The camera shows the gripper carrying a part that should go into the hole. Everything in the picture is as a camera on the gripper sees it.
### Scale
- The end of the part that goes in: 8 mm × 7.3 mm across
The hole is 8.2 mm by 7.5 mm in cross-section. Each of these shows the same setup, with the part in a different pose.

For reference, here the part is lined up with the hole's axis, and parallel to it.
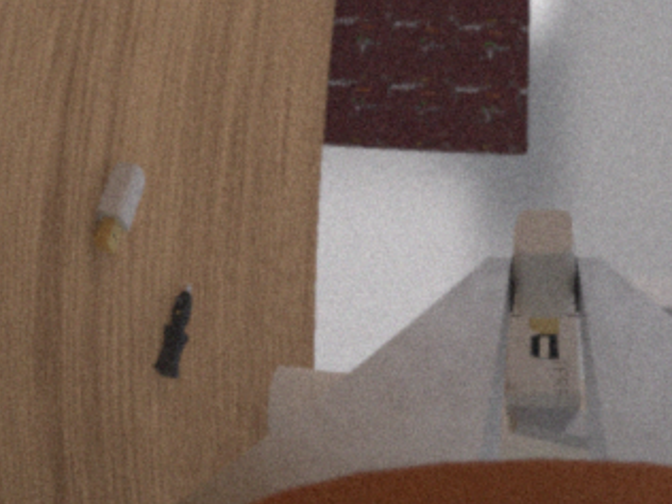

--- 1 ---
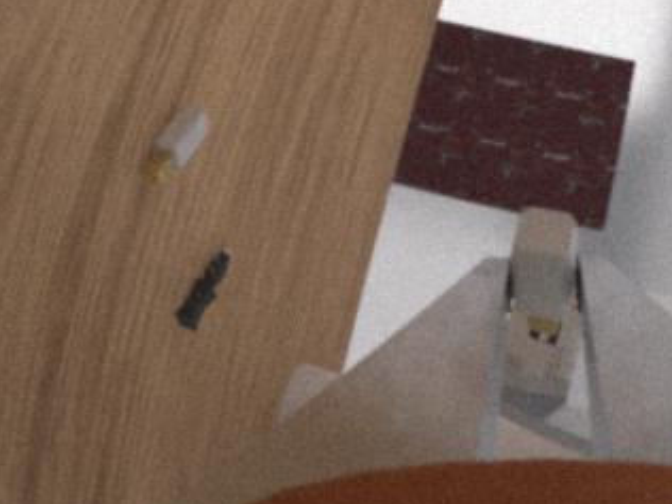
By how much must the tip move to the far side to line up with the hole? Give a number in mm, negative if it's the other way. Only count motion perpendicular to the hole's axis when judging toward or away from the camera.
3
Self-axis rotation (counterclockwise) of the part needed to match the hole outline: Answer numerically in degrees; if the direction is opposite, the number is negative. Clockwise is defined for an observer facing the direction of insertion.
-1
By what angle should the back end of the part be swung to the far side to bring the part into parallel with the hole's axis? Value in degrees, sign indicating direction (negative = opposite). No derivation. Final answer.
6
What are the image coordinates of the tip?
(544, 320)
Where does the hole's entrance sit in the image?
(545, 330)

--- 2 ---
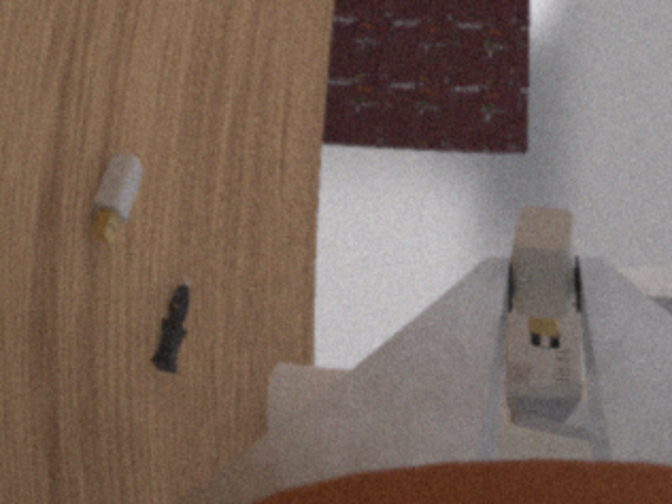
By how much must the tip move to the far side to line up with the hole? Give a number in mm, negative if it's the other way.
2
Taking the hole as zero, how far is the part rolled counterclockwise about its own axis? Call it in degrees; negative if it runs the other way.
-6
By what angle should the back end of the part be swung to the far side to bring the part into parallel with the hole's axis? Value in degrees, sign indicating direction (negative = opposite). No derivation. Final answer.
-2
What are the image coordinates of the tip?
(544, 322)
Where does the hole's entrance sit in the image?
(545, 335)
